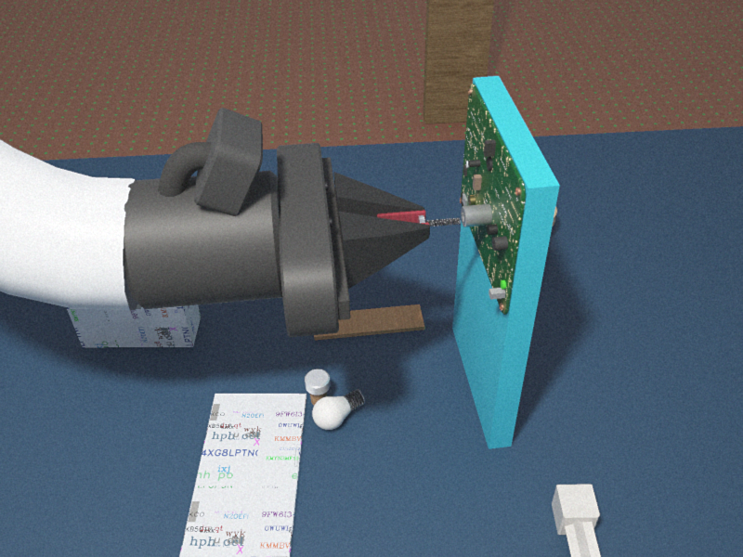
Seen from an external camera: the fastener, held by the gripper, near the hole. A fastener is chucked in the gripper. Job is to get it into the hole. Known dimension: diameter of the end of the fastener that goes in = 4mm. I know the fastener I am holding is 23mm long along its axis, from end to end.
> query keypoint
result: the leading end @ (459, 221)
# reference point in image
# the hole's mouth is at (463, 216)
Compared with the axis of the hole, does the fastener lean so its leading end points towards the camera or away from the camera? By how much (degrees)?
Can't tell exactly from this view: probably between 15° towards and 19° away. A closer look or another angle would help.
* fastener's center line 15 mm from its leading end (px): (433, 223)
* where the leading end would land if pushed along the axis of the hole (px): (463, 220)
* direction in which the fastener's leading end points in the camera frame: [0.99, -0.08, 0.07]
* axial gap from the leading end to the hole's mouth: 2.3 mm
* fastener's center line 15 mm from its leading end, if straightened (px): (433, 223)
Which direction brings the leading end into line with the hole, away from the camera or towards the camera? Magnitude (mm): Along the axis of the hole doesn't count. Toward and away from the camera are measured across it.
Hard to tell from this view: probably between 8.0 mm towards and 3.0 mm away. A closer look or another angle would help.
